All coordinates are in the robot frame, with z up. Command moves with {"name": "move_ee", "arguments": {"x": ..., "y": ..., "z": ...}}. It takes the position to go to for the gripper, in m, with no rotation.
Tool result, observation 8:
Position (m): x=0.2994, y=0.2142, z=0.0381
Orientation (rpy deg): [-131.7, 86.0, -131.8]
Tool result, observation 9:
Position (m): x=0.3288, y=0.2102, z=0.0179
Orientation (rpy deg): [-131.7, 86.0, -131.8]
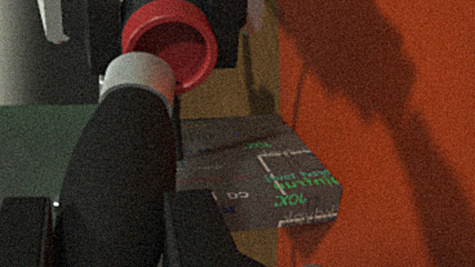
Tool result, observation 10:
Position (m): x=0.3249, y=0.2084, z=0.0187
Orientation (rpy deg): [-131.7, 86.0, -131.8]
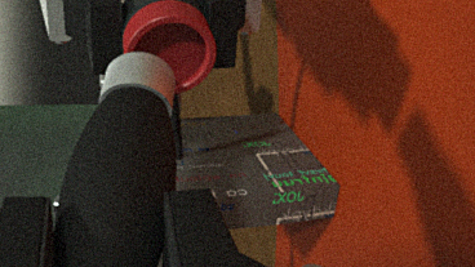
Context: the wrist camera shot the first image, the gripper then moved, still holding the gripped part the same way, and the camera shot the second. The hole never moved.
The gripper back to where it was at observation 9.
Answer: {"name": "move_ee", "arguments": {"x": 0.3288, "y": 0.2102, "z": 0.0179}}
